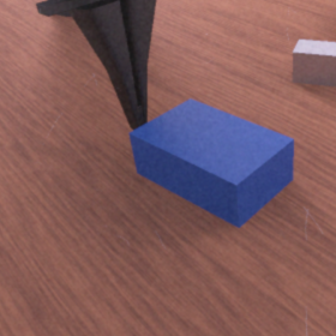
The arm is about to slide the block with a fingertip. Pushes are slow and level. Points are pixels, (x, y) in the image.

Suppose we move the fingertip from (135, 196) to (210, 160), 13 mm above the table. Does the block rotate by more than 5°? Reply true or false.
false
